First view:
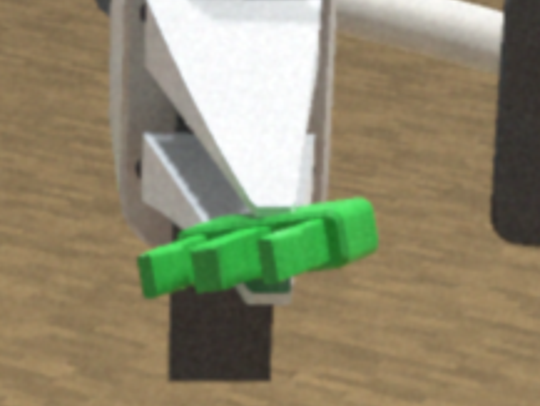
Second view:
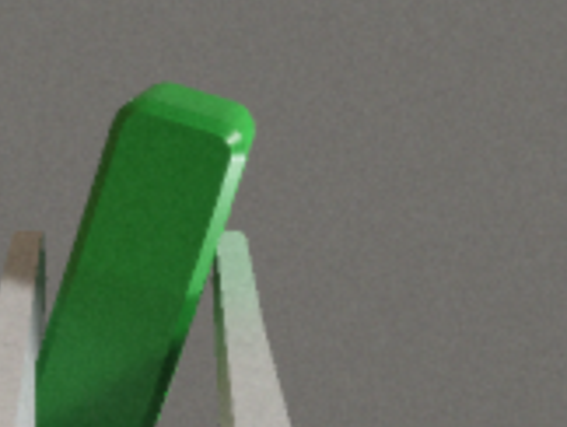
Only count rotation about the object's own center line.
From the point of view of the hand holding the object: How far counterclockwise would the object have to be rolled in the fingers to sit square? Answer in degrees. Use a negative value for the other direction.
17
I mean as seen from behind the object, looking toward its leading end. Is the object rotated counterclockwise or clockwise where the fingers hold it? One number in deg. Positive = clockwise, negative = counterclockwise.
17
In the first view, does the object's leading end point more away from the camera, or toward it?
toward
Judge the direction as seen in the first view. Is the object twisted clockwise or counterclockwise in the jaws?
counterclockwise
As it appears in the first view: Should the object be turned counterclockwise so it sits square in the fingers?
no
